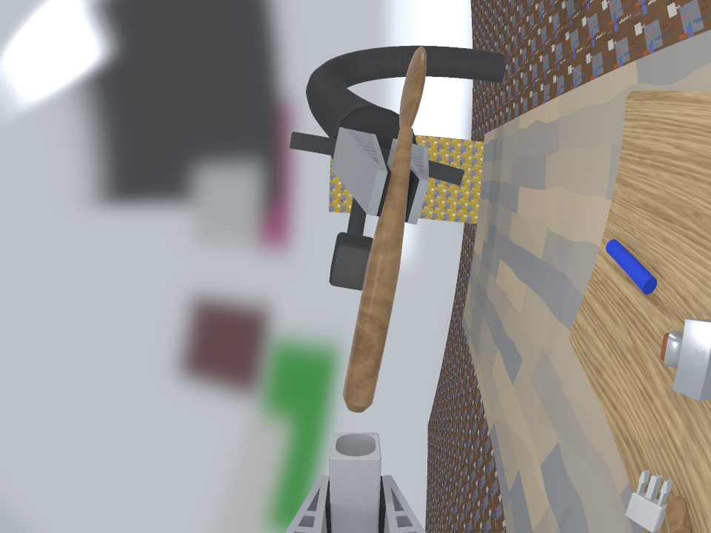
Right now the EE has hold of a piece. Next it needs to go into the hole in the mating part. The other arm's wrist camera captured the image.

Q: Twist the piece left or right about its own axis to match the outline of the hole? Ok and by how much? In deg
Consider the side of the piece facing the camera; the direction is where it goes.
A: left, 10°

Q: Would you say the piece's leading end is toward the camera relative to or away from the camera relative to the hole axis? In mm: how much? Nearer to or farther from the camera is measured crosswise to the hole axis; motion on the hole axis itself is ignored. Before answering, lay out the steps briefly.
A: Leading end at (355, 407), hole at (355, 444)
Gap along the axis ≈ 7.8 mm
Pushed straight in, it lands at (355, 426)
Its miss has a component of 17.9 px away from the camera
Scale that way ≈ 1.15 px/mm
Offset = 17.9 / 1.15 = 15.6 mm
Answer: away, 15.6 mm

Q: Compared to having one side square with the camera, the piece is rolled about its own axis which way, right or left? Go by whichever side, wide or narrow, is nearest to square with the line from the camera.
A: right

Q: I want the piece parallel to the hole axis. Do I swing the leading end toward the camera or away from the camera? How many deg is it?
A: toward, 5°

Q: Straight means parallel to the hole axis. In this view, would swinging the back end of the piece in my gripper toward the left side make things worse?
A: No
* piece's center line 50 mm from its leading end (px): (381, 273)
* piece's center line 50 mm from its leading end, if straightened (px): (355, 271)
